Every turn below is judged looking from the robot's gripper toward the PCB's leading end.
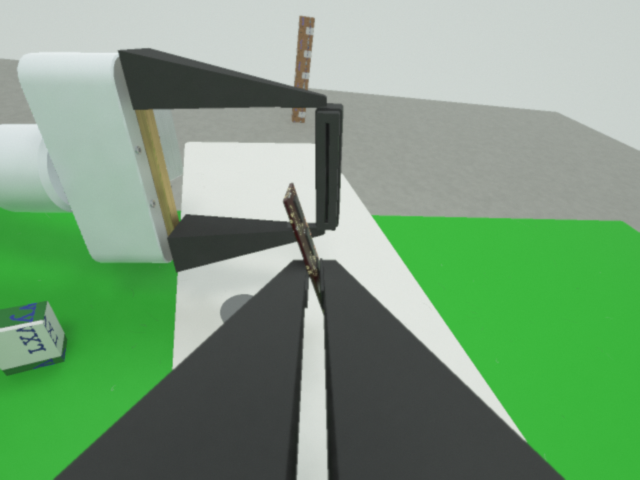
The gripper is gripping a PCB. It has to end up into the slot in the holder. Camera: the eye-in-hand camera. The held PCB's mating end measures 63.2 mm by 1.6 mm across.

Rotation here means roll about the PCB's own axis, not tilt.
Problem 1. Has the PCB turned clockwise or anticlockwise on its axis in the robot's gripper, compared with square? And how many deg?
anticlockwise, 18°
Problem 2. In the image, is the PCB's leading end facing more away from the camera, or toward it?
away
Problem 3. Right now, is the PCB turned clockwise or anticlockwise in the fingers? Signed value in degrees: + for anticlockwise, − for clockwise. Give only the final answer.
+18
